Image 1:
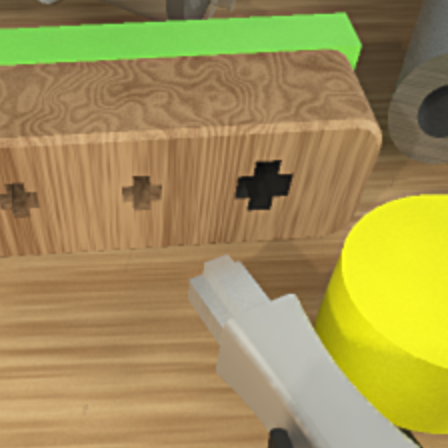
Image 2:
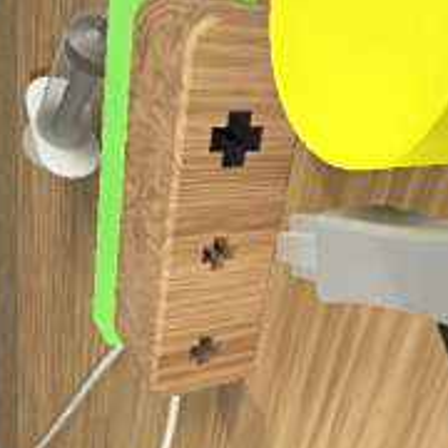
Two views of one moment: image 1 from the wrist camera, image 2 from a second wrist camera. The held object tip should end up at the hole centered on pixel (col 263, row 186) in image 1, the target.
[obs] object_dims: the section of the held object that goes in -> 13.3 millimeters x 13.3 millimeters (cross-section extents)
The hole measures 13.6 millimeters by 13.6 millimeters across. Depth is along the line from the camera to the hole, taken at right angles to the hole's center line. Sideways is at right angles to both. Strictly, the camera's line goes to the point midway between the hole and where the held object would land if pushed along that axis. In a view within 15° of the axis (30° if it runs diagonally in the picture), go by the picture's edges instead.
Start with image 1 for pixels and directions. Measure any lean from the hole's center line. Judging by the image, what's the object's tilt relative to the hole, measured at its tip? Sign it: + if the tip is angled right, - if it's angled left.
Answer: -20°

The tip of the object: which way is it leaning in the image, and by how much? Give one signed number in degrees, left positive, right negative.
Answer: 20°

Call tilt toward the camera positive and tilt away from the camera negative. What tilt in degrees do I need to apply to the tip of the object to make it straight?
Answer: -7°

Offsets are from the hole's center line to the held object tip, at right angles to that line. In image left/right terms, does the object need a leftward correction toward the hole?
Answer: No

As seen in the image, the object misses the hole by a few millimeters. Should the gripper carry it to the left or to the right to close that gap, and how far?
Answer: To the right, 16.4 mm
